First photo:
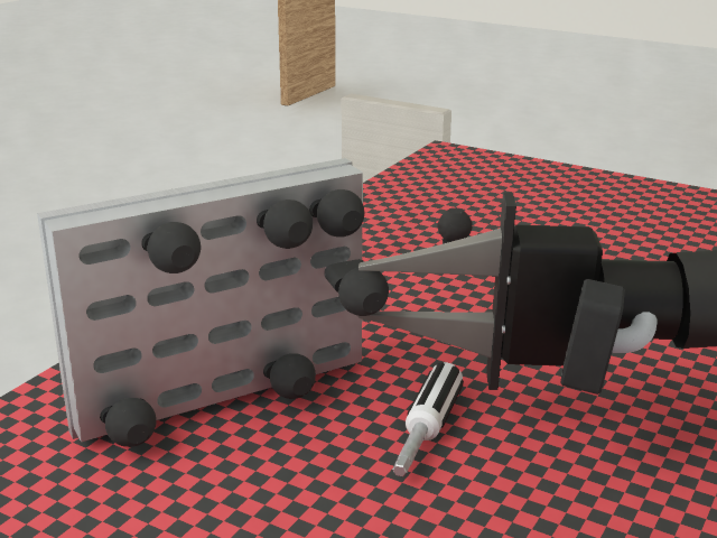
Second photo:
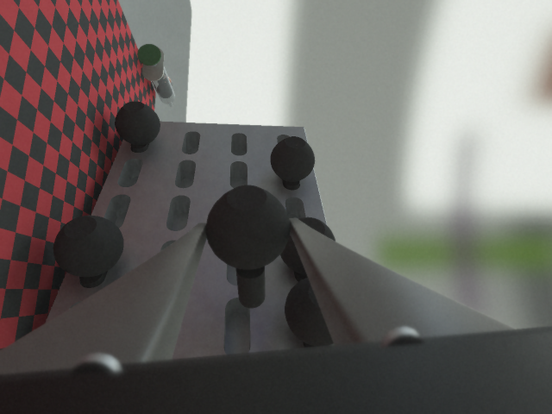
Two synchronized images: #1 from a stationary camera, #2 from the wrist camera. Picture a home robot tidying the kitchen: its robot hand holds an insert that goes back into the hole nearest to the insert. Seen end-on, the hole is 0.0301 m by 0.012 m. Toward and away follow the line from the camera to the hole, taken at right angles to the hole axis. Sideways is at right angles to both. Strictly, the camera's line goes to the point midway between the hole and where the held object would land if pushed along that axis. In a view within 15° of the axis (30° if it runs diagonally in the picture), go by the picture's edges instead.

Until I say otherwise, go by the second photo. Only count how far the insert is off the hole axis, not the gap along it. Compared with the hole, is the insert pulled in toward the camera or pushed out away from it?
Pushed out

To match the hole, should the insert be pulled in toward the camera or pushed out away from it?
Pulled in

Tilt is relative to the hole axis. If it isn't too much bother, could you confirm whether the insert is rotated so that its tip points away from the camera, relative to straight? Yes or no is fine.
No

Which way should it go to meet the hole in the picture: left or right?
Left

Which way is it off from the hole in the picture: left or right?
Right

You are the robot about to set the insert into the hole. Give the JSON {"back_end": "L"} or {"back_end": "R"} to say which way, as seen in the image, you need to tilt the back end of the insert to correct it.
{"back_end": "R"}

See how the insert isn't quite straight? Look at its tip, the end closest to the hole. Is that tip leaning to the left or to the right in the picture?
Right

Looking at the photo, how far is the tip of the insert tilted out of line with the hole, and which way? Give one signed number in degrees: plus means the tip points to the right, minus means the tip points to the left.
4°
